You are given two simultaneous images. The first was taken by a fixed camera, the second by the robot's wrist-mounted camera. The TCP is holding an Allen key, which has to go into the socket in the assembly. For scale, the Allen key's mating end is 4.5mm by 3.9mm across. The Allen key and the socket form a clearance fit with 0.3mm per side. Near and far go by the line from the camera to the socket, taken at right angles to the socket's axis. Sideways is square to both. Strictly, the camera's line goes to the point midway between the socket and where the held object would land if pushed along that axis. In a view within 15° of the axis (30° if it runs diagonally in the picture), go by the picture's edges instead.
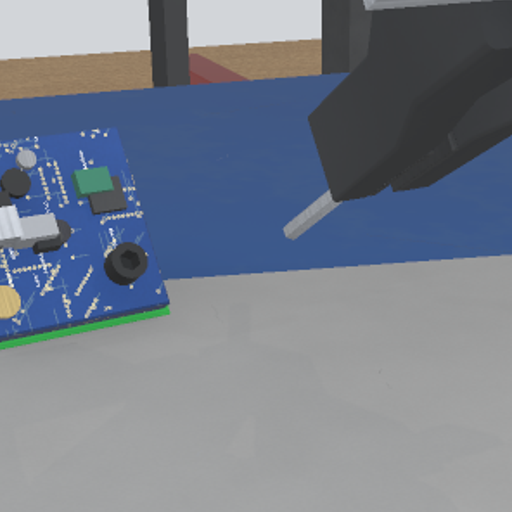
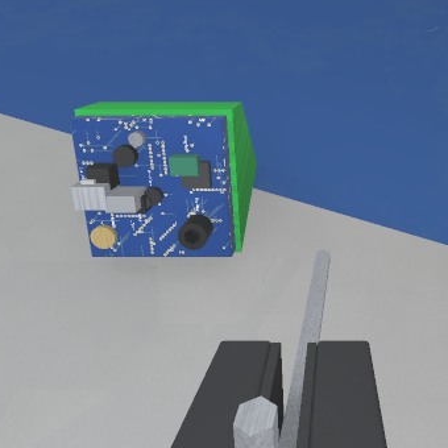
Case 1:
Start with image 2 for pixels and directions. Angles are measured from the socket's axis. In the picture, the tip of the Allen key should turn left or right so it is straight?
left
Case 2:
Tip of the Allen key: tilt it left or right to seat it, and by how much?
Left by 2°
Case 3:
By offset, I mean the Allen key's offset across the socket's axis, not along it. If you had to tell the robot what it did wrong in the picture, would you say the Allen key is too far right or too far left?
I'd say it's too far right.
